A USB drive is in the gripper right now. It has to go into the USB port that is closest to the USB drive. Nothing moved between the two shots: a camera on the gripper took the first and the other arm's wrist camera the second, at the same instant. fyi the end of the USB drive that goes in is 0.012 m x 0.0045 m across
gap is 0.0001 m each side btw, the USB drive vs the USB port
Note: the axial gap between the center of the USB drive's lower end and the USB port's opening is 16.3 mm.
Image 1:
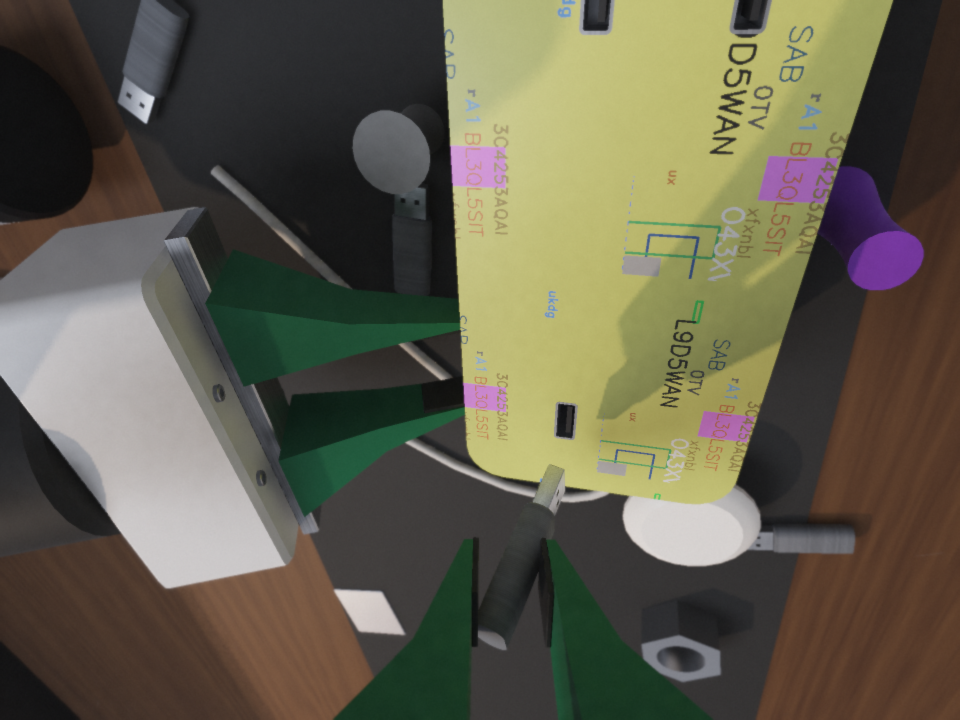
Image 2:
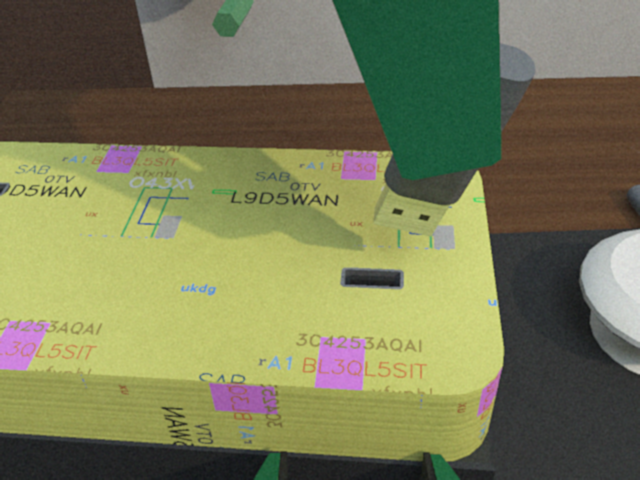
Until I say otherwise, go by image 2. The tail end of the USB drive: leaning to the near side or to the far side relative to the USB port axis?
near side

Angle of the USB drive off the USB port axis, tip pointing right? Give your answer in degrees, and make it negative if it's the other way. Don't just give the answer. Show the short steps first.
Tip at (402, 222)
10 mm back along its center line: (418, 192)
If it were straight, that would be at (405, 181)
The difference has a component of 13.7 px right
At about 5.34 px/mm, that's 13.7 / 5.34 = 2.6 mm
Its tail end leans asin(2.6 / 10) = 15° that way, so its tip points left
So: -15

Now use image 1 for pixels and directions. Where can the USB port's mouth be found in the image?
(565, 421)

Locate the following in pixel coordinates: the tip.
(557, 477)

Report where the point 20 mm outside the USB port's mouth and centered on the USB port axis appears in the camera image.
(557, 471)

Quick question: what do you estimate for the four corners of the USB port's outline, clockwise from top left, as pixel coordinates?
(558, 403), (575, 405), (572, 438), (556, 436)

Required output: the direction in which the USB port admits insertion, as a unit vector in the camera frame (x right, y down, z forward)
[0.22, -0.56, 0.80]

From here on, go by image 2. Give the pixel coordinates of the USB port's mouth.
(372, 278)

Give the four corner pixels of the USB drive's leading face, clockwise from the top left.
(374, 206), (431, 219), (431, 237), (372, 224)

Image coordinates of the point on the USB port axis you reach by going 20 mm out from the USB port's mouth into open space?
(373, 206)

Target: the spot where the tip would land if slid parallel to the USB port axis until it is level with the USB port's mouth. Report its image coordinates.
(399, 280)

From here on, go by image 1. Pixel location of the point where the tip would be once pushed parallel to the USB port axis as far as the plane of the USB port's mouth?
(563, 436)

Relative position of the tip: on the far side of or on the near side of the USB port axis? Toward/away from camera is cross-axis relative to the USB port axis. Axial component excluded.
far side
